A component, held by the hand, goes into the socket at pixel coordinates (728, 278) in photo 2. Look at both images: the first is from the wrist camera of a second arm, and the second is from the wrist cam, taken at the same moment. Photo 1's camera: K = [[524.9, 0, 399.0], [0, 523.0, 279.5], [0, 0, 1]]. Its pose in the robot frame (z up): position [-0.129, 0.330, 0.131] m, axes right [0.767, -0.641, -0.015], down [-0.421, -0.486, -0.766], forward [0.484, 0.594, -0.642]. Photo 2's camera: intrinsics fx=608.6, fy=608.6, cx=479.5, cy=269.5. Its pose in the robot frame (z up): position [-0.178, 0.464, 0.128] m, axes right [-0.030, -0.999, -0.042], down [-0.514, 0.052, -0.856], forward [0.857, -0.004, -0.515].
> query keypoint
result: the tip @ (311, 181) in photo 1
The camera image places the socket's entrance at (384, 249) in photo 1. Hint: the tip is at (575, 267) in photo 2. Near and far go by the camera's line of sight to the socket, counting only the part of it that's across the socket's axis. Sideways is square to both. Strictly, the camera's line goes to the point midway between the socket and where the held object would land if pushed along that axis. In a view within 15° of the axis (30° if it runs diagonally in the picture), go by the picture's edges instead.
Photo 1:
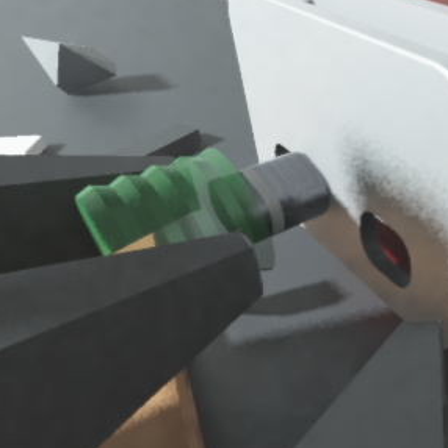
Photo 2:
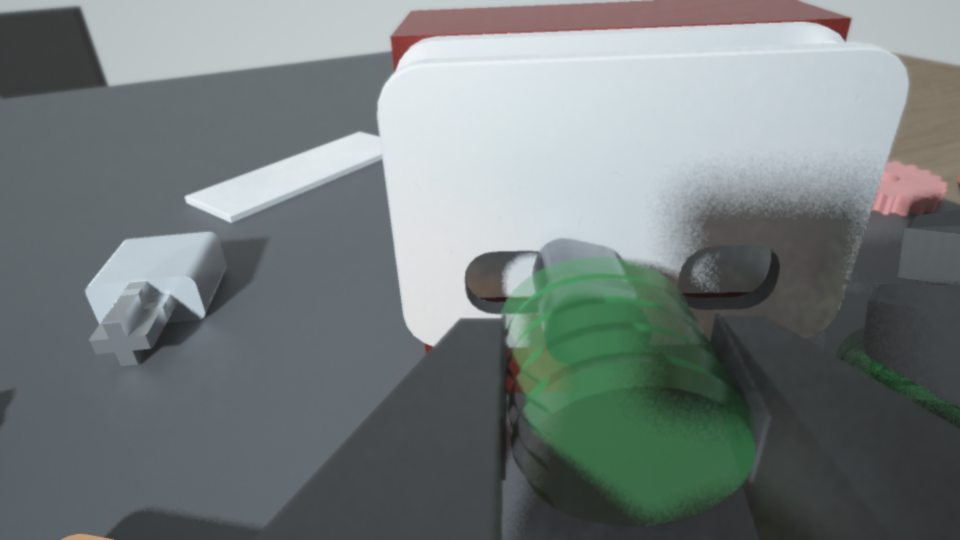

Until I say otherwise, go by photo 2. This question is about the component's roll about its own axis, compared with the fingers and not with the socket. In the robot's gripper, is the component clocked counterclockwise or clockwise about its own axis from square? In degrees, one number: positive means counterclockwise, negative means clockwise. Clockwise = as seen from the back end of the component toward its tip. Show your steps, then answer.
Across its tip, its midline runs from (536, 259) to (614, 275)
Square in the fingers, that would run from (534, 270) to (616, 265)
So it's rolled about 16° clockwise
Answer: -16

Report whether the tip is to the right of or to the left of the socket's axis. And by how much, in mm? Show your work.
Tip at (575, 267), socket at (728, 278)
Gap along the axis ≈ 0.7 mm
Pushed straight in, it lands at (575, 266)
Its miss has a component of 136.2 px left
Scale that way ≈ 4.8 px/mm
Offset = 136.2 / 4.8 = 28.4 mm
Answer: Left, 28.4 mm

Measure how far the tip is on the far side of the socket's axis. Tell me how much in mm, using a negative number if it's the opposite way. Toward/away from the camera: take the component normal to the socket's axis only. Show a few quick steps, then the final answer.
Photo 2: tip at (575, 267), socket at (728, 278)
Photo 1: tip at (311, 181), socket at (384, 249)
Let g be the gap along the axis, d the offset away from photo 2's camera, and s the offset to the right in photo 2
s ≈ -28.4 mm
In photo 2 it looks -16.8 mm out along the axis: 0.61 g + 0.78 d + 0.13 s = -16.8
In photo 1 it looks 10.4 mm out along the axis: 0.89 g + 0.14 d - 0.43 s = 10.4
Solving: g = 0.7 mm, d = -17.3 mm
Answer: -17.3

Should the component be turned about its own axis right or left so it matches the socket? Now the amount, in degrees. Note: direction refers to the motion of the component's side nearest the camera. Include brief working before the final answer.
Across its tip, its midline runs from (536, 259) to (614, 275)
Matched to the socket, that would run from (534, 270) to (616, 265)
So it's rolled about 16° right
Answer: Left, 16°

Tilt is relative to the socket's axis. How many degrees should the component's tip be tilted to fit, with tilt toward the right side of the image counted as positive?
3°

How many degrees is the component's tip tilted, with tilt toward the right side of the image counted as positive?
-3°
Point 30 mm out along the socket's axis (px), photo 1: (268, 301)
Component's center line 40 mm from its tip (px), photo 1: (166, 238)
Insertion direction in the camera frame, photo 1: [0.80, -0.39, 0.45]
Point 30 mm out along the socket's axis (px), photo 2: (784, 369)
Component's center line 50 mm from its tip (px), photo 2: (633, 446)
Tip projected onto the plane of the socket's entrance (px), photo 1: (313, 181)

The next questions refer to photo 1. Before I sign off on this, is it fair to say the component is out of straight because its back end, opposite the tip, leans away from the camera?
No

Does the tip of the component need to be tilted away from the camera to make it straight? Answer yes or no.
no
